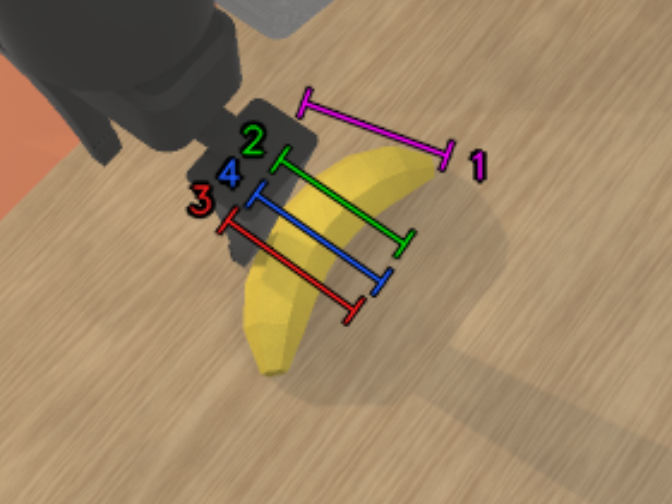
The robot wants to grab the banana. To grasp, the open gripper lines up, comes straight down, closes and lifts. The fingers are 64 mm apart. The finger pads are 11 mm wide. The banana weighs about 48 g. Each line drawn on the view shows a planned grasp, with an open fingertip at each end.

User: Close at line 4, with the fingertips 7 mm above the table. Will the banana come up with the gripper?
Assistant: Yes
